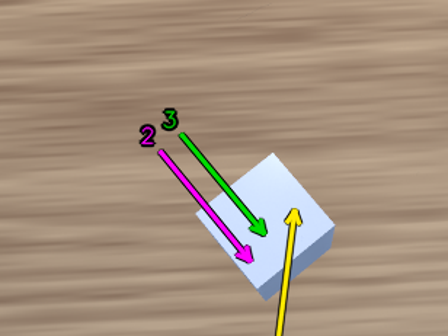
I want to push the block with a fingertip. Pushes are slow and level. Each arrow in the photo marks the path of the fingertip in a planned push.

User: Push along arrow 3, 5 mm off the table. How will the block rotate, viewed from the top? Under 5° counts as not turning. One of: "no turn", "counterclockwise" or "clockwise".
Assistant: no turn
